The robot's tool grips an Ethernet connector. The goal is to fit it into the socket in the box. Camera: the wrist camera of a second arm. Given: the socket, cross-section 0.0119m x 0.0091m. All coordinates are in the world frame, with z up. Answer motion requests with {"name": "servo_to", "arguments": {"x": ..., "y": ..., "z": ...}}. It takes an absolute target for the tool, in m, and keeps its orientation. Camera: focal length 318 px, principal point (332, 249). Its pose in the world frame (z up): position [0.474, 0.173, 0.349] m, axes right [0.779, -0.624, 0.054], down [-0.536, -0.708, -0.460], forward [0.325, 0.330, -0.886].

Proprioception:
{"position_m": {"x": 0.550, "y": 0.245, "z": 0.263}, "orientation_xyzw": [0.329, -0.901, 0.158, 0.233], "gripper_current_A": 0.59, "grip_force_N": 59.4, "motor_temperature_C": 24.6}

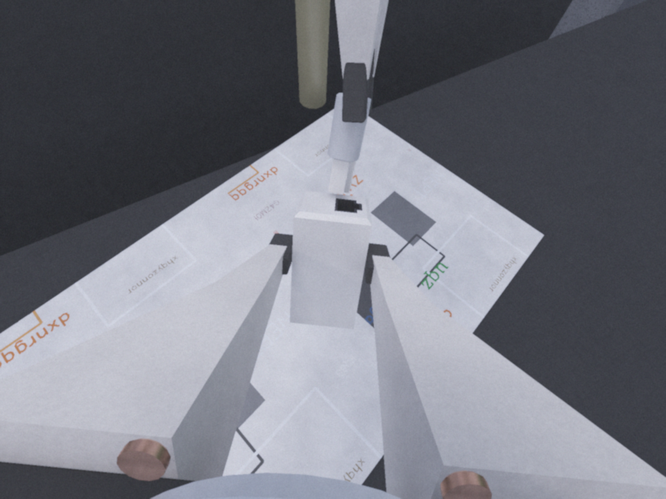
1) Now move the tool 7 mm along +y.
{"name": "servo_to", "arguments": {"x": 0.550, "y": 0.252, "z": 0.263}}
